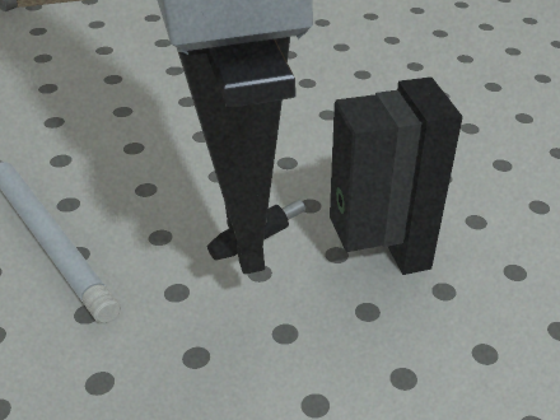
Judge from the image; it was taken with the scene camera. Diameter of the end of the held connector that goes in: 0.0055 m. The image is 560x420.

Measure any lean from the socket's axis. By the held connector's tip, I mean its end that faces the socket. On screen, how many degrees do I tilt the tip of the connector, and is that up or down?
16°, down

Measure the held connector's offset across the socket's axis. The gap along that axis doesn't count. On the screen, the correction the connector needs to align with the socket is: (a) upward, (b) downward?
(b) downward

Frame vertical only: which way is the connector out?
Toward the top

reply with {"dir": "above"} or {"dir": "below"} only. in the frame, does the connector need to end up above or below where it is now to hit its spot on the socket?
{"dir": "below"}

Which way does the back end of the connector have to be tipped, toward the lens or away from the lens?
Away from the lens

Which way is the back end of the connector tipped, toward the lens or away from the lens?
Toward the lens

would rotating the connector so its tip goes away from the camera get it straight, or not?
no
